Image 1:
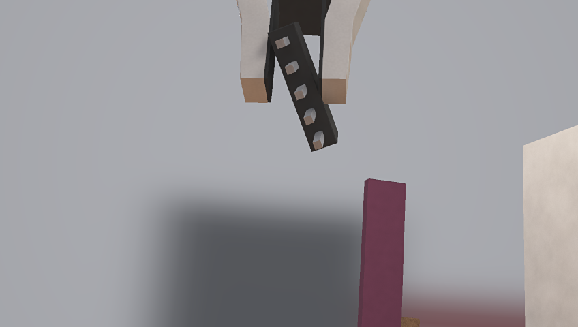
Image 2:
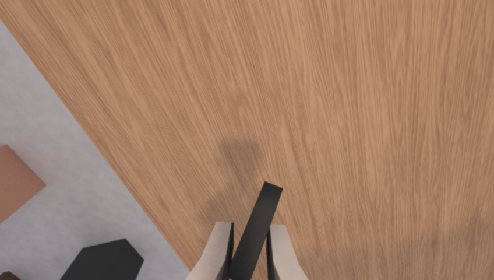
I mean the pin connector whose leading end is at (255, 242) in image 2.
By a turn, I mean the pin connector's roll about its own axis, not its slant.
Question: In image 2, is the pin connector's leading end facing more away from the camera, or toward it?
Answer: Away

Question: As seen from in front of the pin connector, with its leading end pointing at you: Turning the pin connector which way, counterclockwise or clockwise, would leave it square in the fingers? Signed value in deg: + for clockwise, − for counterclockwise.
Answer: +21

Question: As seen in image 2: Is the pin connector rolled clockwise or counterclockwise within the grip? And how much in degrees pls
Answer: Clockwise, 21°
